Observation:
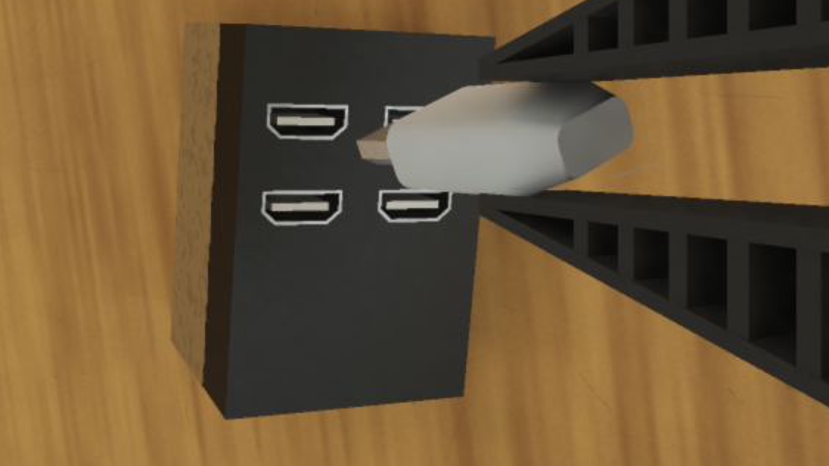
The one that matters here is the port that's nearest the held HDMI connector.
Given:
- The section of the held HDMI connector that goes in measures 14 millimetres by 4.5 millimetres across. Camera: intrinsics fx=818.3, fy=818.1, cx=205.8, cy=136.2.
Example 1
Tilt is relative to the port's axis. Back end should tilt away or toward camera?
toward

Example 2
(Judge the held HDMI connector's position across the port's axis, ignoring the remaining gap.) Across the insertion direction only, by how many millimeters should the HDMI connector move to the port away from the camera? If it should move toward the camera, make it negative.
-0.8 mm

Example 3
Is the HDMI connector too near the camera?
No

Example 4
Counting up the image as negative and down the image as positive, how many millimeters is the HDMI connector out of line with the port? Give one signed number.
-1.4 mm

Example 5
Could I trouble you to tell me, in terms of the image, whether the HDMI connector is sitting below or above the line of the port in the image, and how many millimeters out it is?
Above, 1.4 mm

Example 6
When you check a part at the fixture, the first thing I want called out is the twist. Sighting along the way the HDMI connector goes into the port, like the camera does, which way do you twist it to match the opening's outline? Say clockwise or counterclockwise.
clockwise

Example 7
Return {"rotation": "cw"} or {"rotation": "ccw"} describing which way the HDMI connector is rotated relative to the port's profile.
{"rotation": "ccw"}

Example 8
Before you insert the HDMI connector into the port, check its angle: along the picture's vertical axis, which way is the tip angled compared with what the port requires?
Down

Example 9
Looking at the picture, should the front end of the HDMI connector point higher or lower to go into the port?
higher

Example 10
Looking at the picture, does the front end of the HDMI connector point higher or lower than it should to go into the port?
lower
